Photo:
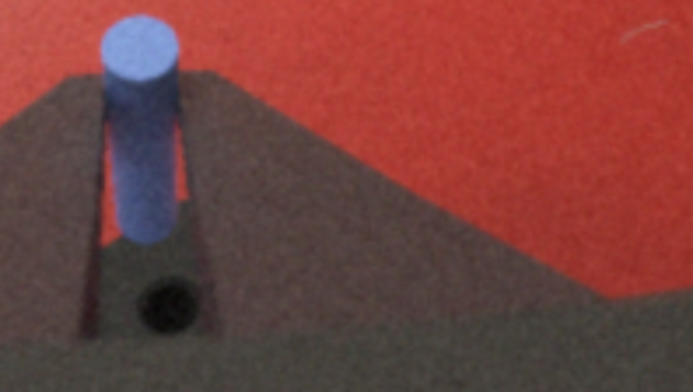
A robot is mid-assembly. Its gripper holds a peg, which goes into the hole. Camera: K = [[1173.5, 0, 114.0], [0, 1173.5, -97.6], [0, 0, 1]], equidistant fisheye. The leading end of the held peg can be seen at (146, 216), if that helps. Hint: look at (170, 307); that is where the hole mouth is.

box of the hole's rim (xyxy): [142, 281, 198, 333]
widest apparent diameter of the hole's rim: 56 px
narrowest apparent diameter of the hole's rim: 52 px
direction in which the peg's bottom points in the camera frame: [0.04, 0.66, 0.75]
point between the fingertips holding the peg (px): (141, 90)
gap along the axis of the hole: 27.0 mm
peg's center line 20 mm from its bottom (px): (143, 138)
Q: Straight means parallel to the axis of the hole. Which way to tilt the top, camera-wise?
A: Toward the camera.
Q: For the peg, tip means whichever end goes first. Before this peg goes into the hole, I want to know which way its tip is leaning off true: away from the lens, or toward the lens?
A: Toward the lens
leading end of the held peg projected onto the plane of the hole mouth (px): (157, 279)
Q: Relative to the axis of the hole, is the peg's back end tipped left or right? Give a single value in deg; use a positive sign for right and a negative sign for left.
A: 3
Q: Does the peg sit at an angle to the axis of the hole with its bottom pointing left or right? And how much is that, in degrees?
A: 3° left
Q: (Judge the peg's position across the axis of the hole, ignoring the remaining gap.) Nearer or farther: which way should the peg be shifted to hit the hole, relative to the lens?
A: Nearer
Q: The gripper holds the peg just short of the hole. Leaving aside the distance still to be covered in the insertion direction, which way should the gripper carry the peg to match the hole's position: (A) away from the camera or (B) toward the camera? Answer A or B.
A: B
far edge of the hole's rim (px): (166, 281)
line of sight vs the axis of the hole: 16°
